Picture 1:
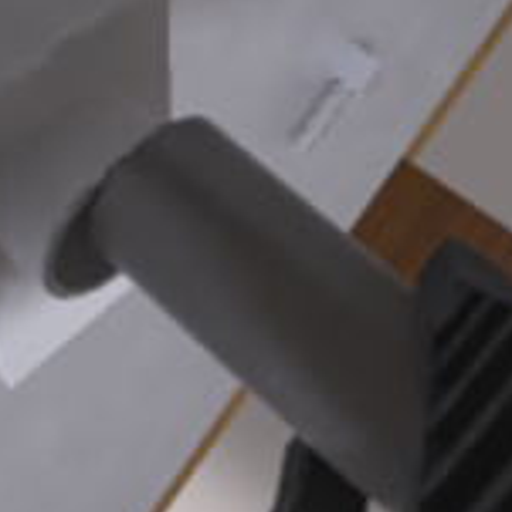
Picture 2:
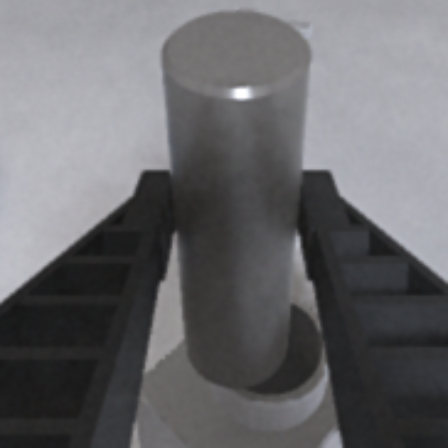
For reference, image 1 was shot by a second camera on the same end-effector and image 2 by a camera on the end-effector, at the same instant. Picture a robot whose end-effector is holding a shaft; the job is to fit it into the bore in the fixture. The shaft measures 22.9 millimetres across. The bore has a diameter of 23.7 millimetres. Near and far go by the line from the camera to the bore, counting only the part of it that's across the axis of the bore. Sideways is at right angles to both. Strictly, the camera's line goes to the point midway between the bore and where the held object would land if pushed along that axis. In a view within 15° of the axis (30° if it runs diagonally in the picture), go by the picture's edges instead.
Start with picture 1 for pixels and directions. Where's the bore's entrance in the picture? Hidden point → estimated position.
(120, 223)

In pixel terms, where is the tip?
(150, 180)

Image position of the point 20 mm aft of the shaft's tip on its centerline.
(257, 276)

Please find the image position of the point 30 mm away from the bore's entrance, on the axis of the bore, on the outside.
(281, 370)

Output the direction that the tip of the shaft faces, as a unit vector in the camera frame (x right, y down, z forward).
[-0.75, -0.61, 0.25]

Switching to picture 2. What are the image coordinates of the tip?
(236, 341)

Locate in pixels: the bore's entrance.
(269, 343)

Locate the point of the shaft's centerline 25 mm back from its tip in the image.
(236, 271)

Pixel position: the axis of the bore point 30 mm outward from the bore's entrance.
(273, 257)

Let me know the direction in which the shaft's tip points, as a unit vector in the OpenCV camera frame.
[0.00, 0.80, 0.60]

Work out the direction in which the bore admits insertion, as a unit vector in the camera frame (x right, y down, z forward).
[0.00, 0.80, 0.60]

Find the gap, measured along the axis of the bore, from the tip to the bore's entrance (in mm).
0.2

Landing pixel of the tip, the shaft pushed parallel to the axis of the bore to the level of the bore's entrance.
(236, 341)

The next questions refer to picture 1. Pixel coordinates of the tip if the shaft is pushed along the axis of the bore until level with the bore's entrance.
(149, 180)

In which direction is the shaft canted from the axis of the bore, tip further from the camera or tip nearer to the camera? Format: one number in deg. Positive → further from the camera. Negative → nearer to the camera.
0.0

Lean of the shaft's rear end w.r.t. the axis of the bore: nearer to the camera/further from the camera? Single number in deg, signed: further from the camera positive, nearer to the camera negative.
0.0

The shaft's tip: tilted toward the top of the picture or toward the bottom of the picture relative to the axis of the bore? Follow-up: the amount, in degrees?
0.0°
